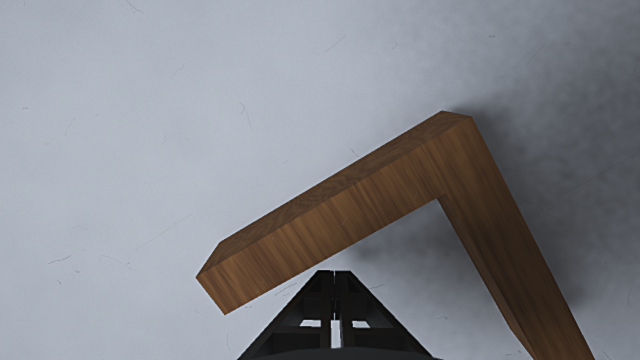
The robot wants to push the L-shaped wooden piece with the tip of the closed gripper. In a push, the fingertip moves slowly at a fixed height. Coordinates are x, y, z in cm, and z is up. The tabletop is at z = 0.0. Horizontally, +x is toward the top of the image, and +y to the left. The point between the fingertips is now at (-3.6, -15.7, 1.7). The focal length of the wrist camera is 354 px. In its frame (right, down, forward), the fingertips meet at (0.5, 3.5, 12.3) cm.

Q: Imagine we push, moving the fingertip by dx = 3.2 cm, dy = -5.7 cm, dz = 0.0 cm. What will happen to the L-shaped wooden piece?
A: It slides along with almost no turn.

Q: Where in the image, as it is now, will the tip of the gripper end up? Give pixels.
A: (510, 193)
